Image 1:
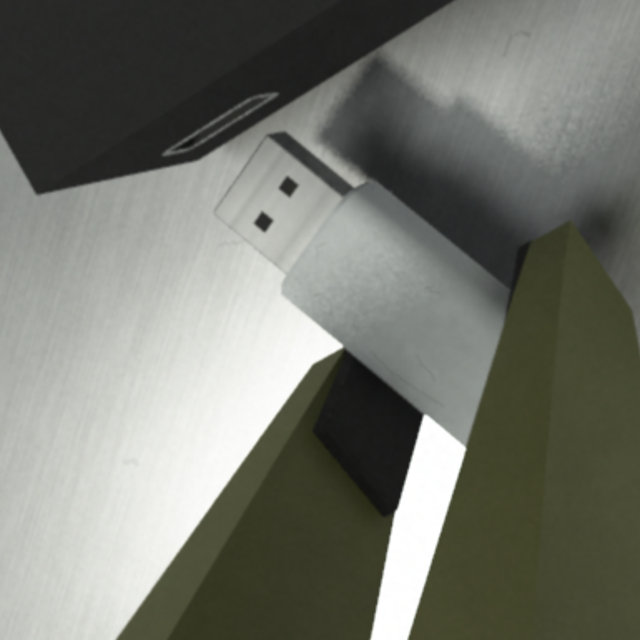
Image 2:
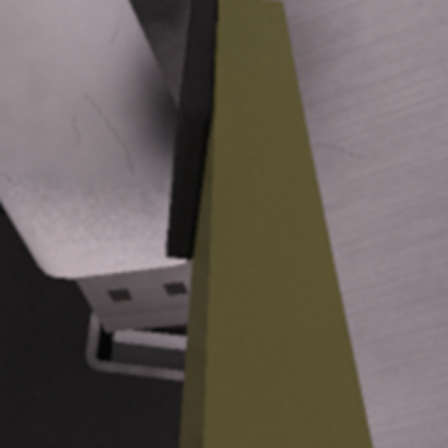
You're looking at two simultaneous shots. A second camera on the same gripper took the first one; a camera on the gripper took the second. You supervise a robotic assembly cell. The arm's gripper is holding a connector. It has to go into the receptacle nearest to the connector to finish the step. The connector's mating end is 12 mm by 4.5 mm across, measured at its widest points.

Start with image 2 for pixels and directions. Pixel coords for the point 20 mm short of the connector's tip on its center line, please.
[98, 172]

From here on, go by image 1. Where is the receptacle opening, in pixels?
[220, 123]

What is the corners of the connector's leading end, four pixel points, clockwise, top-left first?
[266, 133], [284, 129], [230, 207], [211, 213]

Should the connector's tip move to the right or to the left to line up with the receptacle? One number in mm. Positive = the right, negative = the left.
0

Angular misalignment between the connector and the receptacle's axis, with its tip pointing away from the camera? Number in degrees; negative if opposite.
11

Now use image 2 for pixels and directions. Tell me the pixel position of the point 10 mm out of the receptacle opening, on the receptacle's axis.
[172, 283]

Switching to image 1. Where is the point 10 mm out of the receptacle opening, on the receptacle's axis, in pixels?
[263, 197]

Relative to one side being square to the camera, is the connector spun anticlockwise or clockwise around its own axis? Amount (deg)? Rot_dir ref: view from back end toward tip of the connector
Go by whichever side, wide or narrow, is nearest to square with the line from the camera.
Anticlockwise, 23 degrees

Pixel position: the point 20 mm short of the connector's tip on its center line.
[378, 278]

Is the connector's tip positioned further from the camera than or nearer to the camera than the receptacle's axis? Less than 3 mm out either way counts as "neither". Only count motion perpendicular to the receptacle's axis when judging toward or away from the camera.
neither

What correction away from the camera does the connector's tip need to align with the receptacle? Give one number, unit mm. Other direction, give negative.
0

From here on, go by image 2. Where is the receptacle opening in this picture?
[163, 344]

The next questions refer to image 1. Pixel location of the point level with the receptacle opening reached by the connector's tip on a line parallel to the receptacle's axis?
[221, 123]

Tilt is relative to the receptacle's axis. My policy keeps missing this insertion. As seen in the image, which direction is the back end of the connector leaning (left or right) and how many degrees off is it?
Right, 20 degrees

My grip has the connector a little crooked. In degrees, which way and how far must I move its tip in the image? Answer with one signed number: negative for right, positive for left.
-20°

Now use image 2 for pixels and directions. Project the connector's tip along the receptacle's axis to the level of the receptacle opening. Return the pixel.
[163, 344]

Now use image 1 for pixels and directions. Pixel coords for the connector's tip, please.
[248, 171]

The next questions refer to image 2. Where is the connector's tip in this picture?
[168, 305]

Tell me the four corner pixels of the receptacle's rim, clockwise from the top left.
[101, 312], [230, 328], [227, 376], [94, 360]

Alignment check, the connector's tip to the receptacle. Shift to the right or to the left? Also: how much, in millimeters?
0 mm
